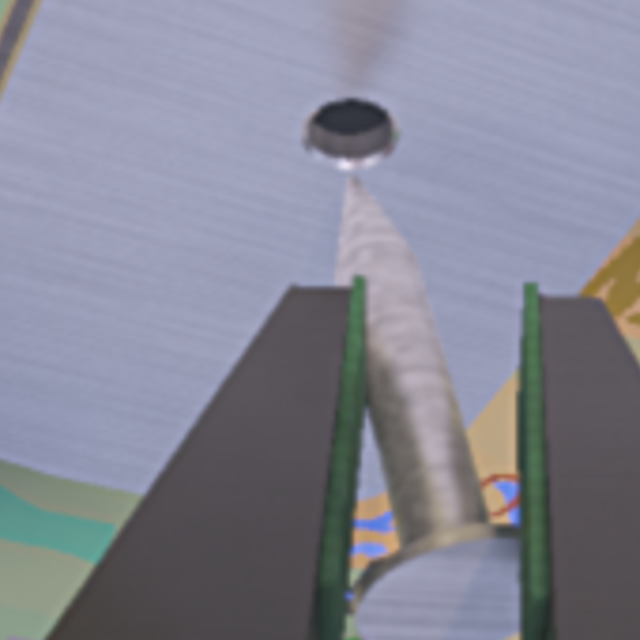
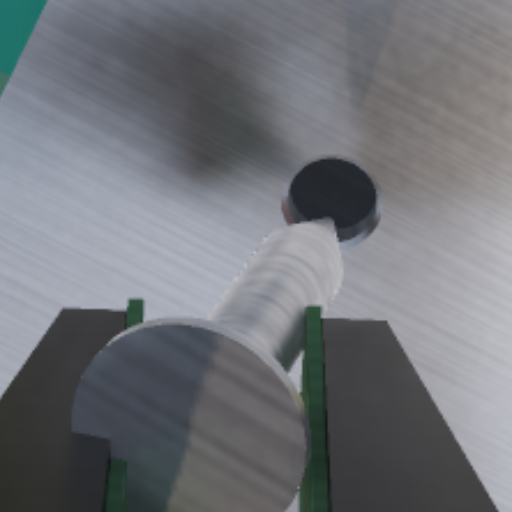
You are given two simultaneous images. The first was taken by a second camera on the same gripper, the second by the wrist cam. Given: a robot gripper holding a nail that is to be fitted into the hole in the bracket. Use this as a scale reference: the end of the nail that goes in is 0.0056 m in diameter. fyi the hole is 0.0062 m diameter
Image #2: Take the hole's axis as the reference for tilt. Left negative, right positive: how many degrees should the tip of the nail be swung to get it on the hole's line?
-9°
